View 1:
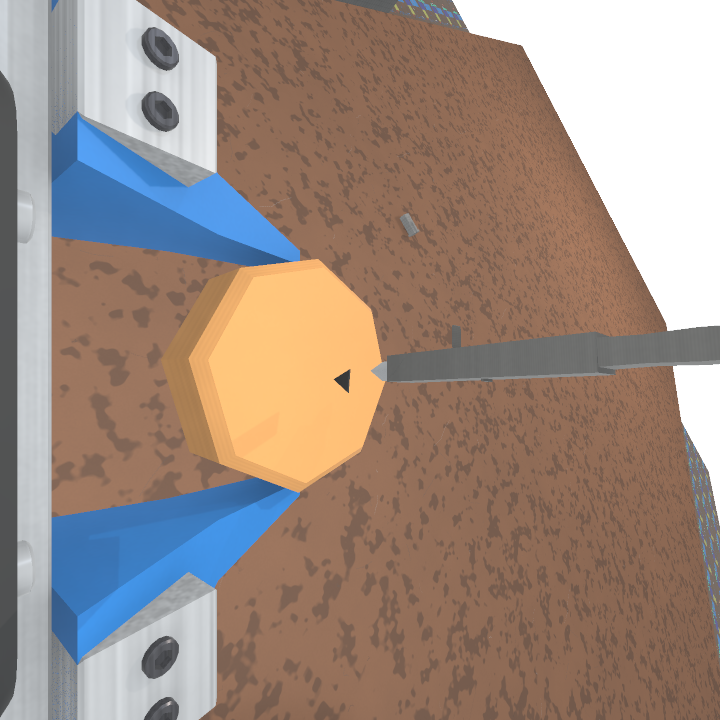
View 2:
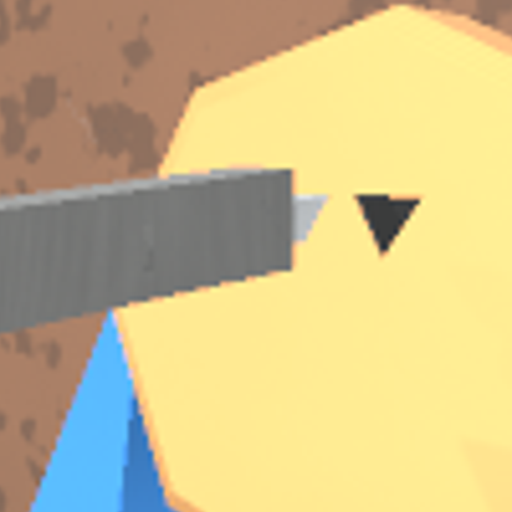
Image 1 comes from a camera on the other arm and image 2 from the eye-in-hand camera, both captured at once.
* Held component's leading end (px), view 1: [378, 371]
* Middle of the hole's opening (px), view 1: [344, 380]
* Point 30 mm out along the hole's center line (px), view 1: [458, 384]
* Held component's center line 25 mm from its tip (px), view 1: [480, 363]
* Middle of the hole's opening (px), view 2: [385, 216]
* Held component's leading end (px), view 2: [305, 210]
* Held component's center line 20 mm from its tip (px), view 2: [163, 235]
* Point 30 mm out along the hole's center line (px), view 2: [206, 223]
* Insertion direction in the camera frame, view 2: [0.60, -0.05, 0.80]
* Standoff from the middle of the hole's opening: 10 mm
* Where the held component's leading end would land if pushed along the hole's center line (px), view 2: [359, 208]
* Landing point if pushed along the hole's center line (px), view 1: [346, 370]

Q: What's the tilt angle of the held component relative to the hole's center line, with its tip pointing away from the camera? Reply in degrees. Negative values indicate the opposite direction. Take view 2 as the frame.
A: -3.4

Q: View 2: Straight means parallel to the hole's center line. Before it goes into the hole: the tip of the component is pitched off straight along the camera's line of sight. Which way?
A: Toward the lens

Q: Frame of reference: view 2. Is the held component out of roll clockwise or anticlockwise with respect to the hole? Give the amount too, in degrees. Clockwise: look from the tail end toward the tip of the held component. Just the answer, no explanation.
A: 2.6° anticlockwise

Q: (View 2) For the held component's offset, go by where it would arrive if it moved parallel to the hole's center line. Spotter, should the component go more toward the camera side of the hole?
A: Yes

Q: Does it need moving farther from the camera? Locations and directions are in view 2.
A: No.

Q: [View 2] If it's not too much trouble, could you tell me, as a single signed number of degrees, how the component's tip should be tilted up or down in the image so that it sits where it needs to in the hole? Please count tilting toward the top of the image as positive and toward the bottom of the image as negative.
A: -4.2°

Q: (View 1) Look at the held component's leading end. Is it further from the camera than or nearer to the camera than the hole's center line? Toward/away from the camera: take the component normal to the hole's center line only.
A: Further

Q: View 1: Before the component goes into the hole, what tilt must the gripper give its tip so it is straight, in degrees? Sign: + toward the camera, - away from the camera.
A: +4.3°

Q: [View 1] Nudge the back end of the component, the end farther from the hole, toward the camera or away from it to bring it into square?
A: Away from it
